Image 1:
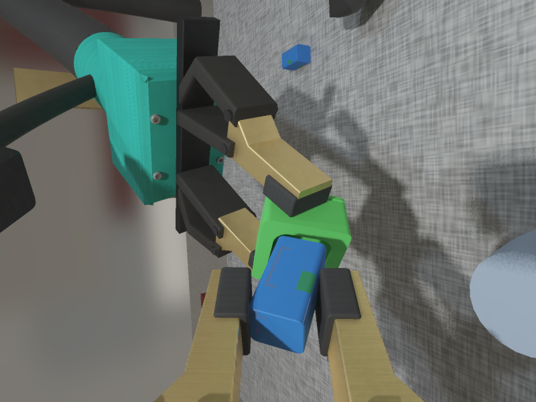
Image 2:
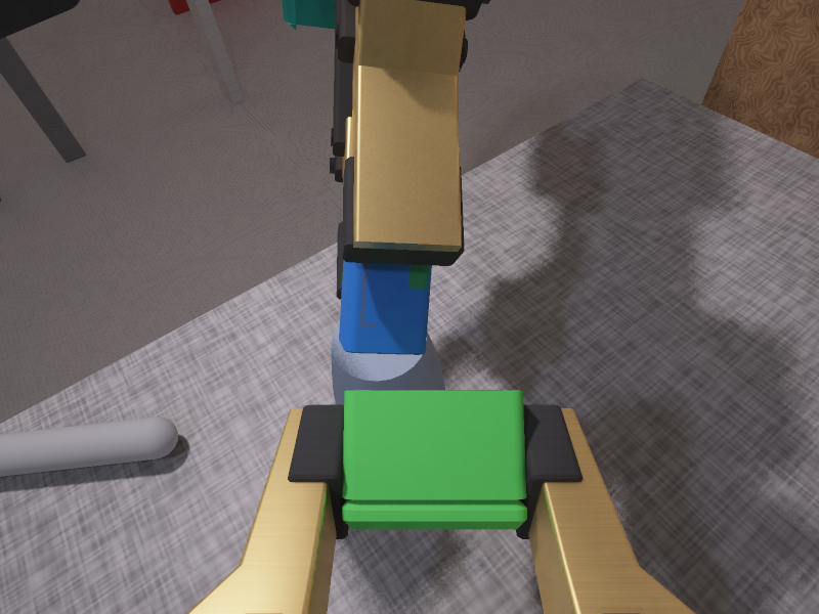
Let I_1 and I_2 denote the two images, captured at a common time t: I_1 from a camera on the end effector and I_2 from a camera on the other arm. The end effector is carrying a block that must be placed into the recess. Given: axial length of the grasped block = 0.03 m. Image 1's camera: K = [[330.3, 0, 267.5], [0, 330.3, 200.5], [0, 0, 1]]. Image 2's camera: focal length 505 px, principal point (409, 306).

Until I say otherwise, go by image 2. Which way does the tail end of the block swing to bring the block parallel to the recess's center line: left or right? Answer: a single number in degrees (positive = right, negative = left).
-4
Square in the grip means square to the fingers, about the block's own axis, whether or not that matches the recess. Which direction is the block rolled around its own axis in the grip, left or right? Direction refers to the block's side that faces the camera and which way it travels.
Right
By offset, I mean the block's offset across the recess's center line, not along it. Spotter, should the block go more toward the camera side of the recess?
No
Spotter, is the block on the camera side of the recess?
Yes
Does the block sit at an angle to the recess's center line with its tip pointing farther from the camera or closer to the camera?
Farther
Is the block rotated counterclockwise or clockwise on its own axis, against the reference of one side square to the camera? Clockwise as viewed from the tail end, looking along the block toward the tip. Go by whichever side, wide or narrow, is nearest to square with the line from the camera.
Counterclockwise
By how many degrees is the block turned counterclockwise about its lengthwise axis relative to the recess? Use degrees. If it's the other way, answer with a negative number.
+13
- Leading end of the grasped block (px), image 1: (301, 256)
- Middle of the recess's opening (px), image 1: (298, 257)
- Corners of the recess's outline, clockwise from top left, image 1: (275, 231), (335, 242), (319, 281), (265, 271)
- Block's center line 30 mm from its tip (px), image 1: (275, 331)
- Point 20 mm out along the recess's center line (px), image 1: (298, 300)
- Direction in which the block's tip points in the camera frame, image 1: [0.32, -0.59, 0.74]
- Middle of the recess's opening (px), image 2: (430, 390)
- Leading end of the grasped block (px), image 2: (380, 346)
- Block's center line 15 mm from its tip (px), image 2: (384, 276)
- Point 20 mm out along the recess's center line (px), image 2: (429, 298)
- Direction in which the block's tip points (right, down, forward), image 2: [-0.07, 0.99, 0.09]
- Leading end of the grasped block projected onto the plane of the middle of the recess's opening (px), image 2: (379, 390)
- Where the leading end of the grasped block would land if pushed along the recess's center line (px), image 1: (301, 237)
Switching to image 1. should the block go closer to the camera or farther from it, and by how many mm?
farther from the camera, 10.8 mm
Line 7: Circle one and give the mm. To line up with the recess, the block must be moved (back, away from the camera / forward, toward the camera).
Back, away from the camera, 10.8 mm
